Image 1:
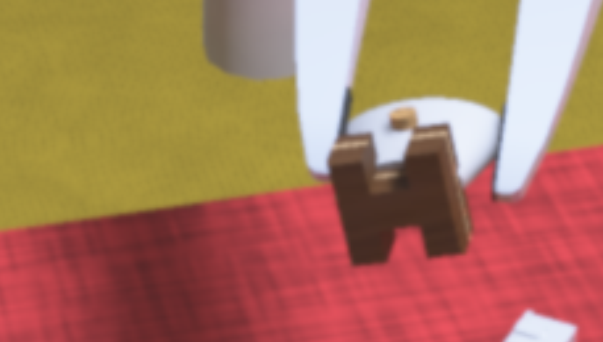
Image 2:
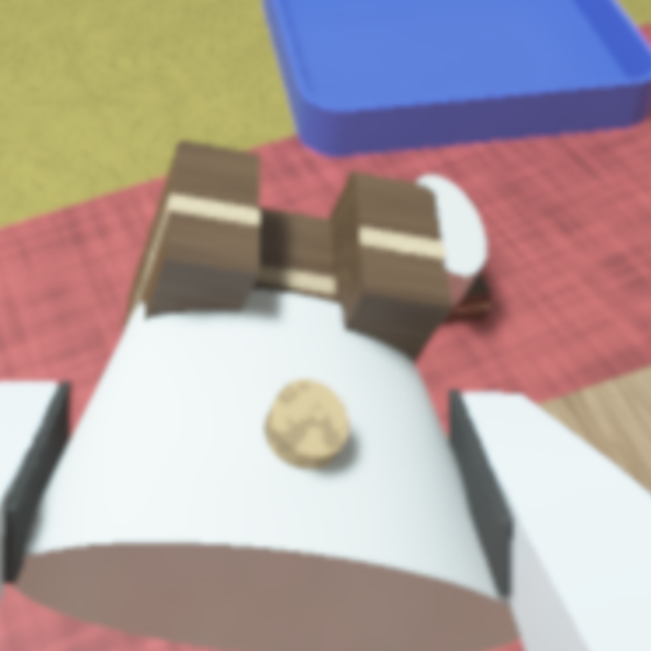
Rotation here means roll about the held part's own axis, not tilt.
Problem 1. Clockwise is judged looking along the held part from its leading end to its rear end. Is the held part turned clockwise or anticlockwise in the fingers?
anticlockwise

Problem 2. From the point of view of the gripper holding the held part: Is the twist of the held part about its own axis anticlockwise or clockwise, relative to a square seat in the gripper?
clockwise

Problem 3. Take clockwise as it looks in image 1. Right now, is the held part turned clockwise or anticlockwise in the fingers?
anticlockwise

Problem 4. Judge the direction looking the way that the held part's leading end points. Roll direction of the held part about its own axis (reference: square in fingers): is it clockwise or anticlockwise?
clockwise
